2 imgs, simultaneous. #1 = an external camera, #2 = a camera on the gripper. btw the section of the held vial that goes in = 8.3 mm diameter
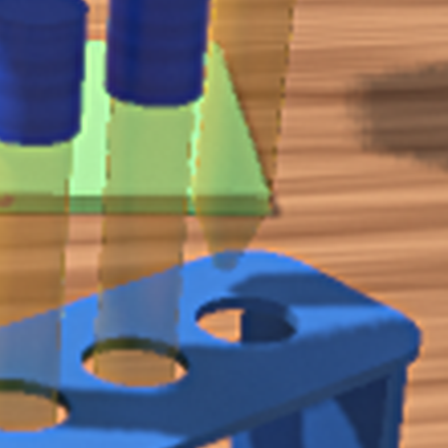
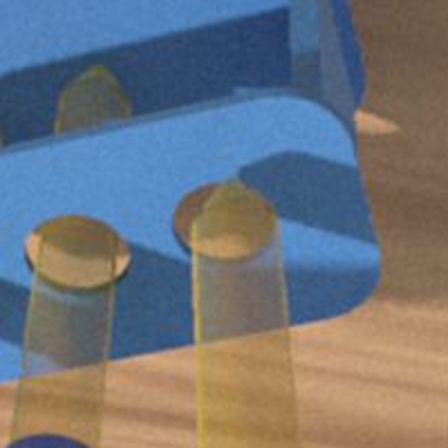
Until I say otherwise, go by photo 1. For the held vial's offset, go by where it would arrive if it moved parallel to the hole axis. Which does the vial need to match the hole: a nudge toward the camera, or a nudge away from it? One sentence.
It needs a nudge toward the camera.
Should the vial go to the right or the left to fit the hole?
It should go to the right.
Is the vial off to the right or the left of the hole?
It's off to the left.
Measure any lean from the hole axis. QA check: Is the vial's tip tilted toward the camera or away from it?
The tip is tilted 3° toward the camera.
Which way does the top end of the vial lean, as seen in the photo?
Right
